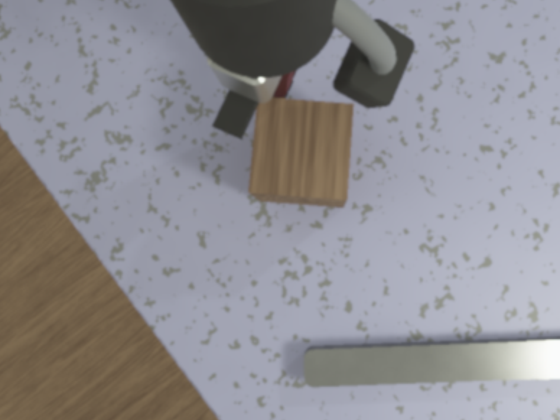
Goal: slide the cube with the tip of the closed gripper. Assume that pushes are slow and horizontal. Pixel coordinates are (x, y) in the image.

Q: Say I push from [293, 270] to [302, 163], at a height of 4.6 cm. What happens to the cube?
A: It slides along with almost no turn.
